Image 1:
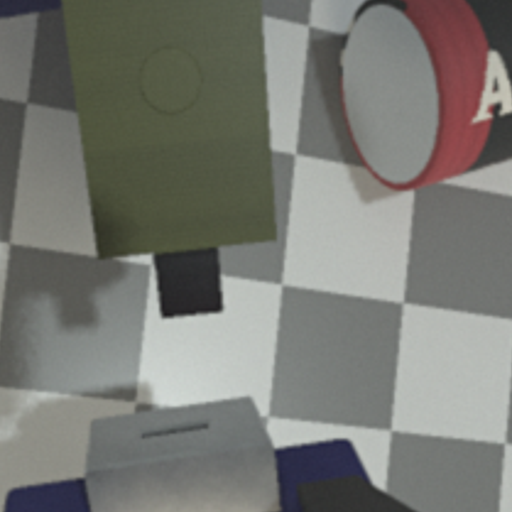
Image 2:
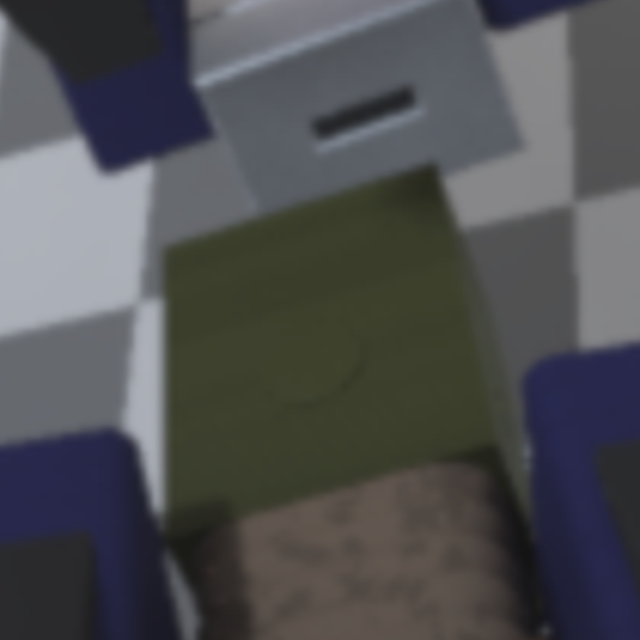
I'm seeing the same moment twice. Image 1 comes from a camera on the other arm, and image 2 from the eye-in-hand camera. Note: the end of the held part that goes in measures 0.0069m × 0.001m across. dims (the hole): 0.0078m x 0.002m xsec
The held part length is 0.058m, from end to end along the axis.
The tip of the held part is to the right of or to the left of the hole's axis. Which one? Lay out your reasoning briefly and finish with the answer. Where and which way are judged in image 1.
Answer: Tip at [192, 314], hole at [174, 428]
Gap along the axis ≈ 13.9 mm
Pushed straight in, it lands at [207, 432]
Its miss has a component of 32.1 px right
Scale that way ≈ 8.63 px/mm
Offset = 32.1 / 8.63 = 3.7 mm
Answer: Right

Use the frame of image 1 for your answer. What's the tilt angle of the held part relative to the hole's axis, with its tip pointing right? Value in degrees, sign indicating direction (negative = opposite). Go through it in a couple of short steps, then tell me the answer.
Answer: Tip at [192, 314]
20 mm back along its center line: [172, 119]
If it were straight, that would be at [166, 120]
The difference has a component of 6.1 px right
At about 10.03 px/mm, that's 6.1 / 10.03 = 0.6 mm
Its tail end leans asin(0.6 / 20) = 2° that way, so its tip points left
Answer: -2

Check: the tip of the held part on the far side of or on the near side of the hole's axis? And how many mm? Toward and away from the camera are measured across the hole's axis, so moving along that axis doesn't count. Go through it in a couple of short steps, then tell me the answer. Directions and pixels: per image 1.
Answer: Image 1: tip at [192, 314], hole at [174, 428]
Image 2: tip at [321, 209], hole at [364, 117]
Let g be the gap along the axis, d the offset away from image 1's camera, and s the offset to the right in image 1
s ≈ 3.7 mm
In image 1 it looks 11.9 mm out along the axis: 0.92 g + 0.38 d - 0.01 s = 11.9
In image 2 it looks 5.3 mm out along the axis: 0.51 g + 0.86 d + 0.11 s = 5.3
Solving: g = 14.1 mm, d = -2.7 mm
Answer: Near side, 2.7 mm

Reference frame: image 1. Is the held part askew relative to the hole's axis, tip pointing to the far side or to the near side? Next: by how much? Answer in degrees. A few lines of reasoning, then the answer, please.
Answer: If it were straight, the held part would be seen about 76° from end-on
It's seen about 78° from end-on
Its tail end leans 78 - 76 = 2° to the far side, so its tip points to the near side
Answer: Near side, 2 deg
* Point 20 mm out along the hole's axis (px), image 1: [149, 260]
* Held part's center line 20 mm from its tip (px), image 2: [345, 411]
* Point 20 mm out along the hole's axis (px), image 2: [398, 273]
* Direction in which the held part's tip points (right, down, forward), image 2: [-0.07, -0.56, 0.82]
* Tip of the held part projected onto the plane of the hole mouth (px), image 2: [305, 105]
